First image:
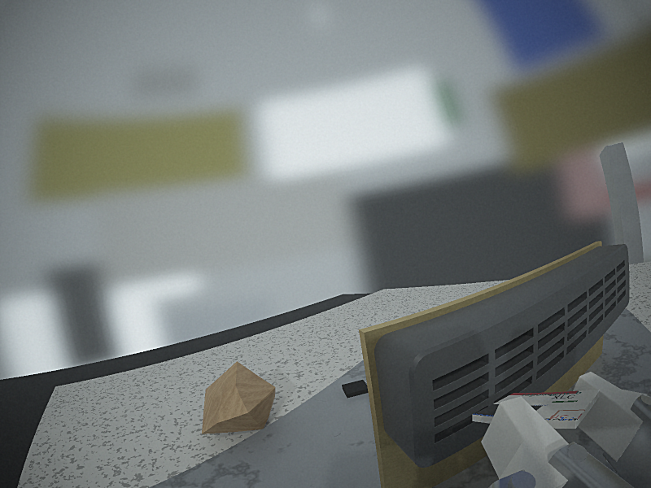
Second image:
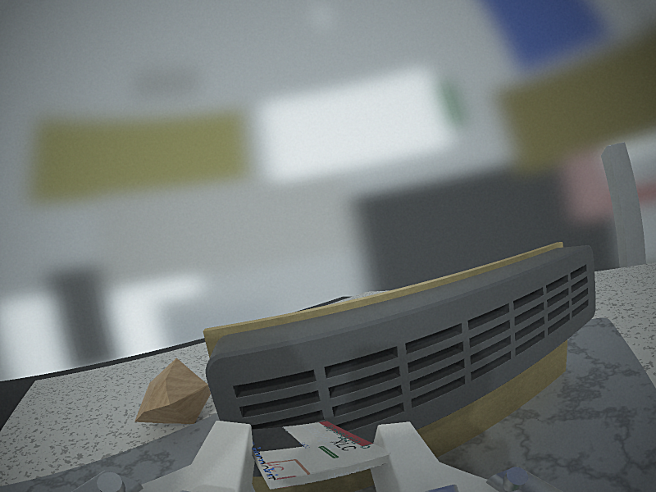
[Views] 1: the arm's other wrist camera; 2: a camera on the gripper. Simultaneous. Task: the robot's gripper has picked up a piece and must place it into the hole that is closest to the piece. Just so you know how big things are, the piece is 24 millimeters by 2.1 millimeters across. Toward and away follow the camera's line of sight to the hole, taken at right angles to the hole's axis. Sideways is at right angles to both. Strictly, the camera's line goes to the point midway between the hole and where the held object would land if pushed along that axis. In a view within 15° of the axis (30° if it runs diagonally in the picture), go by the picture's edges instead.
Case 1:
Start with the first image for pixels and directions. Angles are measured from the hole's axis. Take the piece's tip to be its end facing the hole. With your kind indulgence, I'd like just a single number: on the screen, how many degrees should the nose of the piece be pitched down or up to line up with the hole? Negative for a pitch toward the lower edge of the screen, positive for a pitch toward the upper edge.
+18°

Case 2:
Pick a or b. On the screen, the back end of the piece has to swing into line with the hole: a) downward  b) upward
a

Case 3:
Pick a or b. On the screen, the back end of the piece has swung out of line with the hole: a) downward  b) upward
b

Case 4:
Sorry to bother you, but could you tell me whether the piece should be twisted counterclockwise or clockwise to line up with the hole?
Counterclockwise
